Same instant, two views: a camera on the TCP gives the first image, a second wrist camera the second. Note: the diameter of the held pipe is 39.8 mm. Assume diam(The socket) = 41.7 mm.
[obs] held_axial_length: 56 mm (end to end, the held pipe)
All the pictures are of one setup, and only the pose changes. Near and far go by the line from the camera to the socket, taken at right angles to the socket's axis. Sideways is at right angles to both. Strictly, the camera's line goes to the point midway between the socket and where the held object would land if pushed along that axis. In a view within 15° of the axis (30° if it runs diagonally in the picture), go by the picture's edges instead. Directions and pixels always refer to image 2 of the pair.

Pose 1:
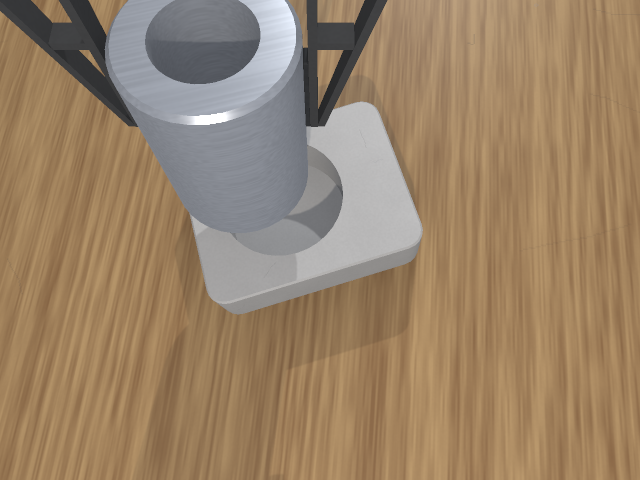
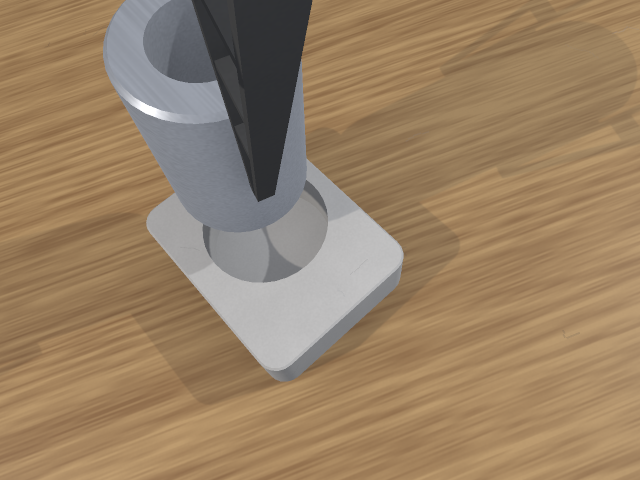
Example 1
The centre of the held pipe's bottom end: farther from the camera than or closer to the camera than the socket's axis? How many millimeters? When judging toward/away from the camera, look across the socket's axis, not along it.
8.4 mm farther
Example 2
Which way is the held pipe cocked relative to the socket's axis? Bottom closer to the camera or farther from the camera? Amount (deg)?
5° farther
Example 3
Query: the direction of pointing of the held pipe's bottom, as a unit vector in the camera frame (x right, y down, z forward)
[0.00, 0.36, 0.93]

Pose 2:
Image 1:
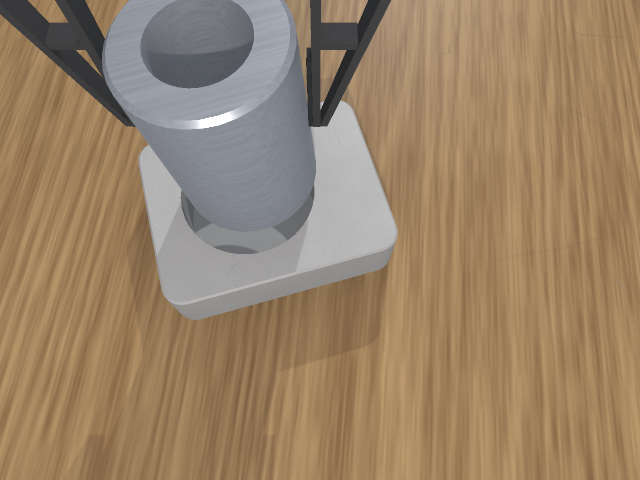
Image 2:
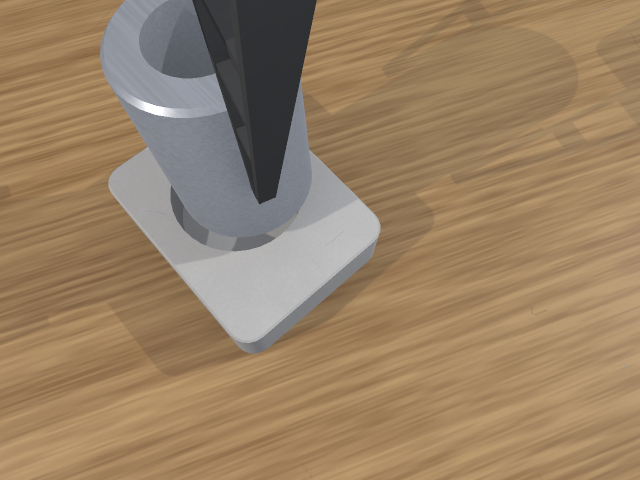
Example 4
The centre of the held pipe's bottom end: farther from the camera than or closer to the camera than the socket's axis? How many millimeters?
1.1 mm closer
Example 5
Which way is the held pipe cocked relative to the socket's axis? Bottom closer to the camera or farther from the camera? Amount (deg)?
3° closer
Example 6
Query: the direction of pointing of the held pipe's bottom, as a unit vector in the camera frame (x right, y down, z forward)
[0.05, 0.40, 0.91]

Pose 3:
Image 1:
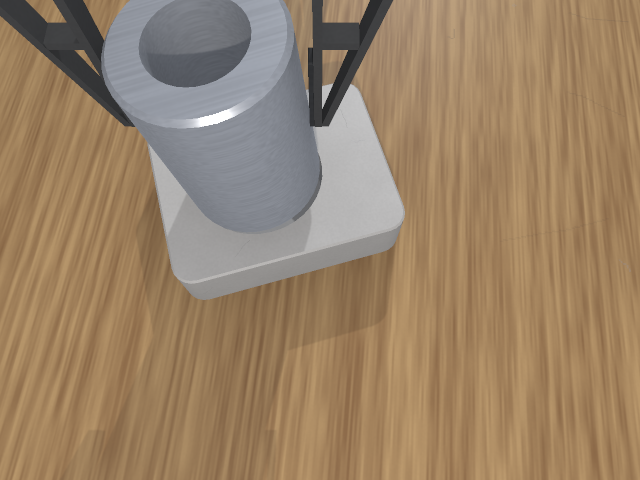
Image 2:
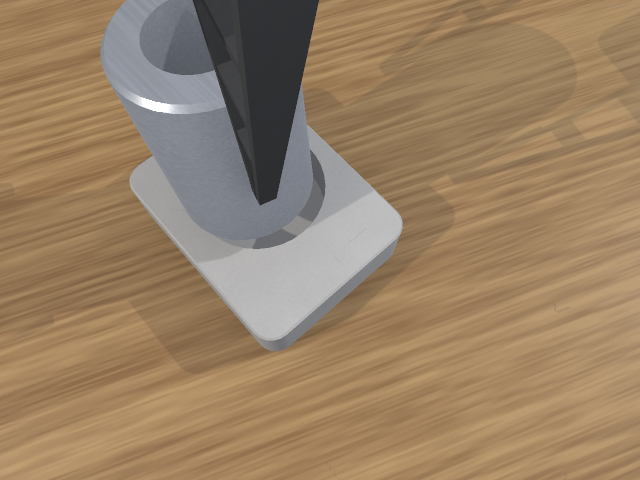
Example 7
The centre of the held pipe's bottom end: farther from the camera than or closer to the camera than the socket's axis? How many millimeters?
0.9 mm closer
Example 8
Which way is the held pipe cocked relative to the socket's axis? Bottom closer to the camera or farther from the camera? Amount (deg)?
5° closer
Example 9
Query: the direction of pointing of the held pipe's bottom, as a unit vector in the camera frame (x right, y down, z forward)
[0.05, 0.43, 0.90]

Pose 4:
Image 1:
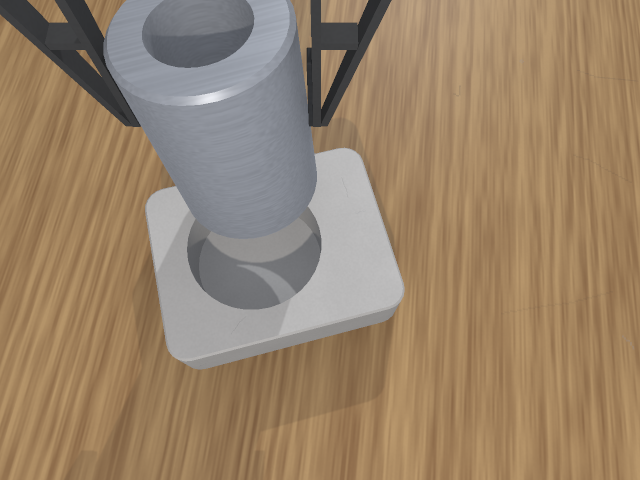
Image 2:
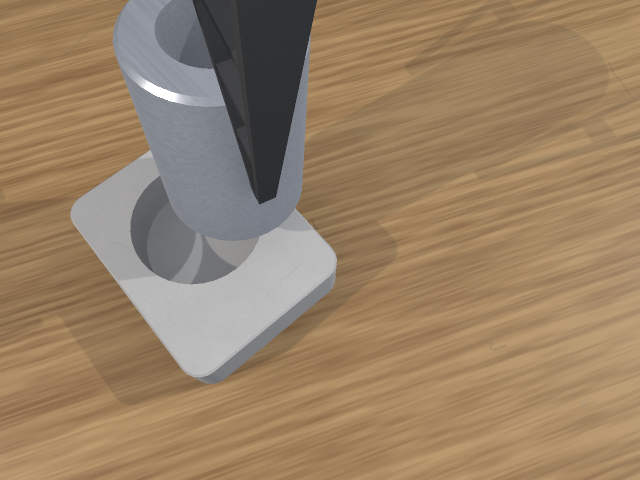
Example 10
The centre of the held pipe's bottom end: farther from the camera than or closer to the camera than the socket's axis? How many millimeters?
0.5 mm farther
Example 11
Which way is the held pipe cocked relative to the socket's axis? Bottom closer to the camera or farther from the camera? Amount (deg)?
4° closer
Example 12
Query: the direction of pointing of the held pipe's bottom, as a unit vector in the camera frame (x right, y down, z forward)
[-0.06, 0.46, 0.89]

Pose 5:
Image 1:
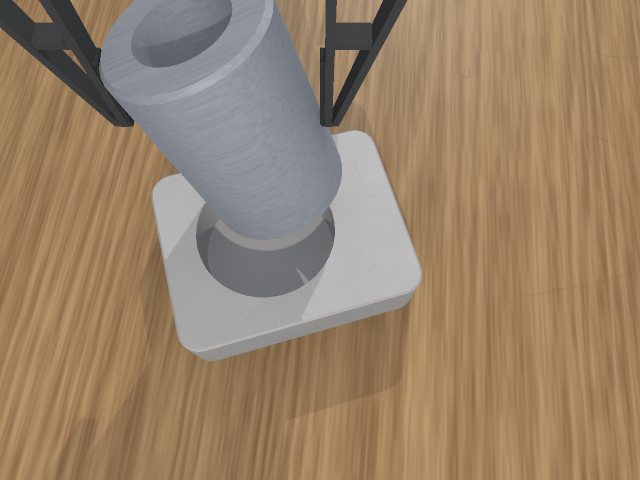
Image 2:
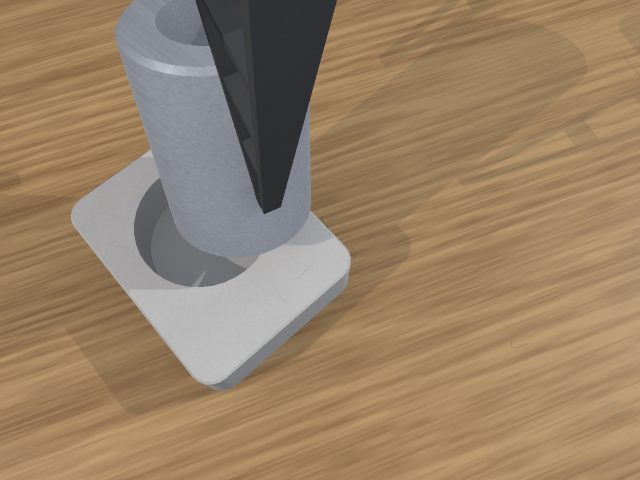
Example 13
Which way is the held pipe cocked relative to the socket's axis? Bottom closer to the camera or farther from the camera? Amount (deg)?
17° closer
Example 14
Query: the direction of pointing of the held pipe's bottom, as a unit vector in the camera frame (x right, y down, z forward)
[0.00, 0.63, 0.77]
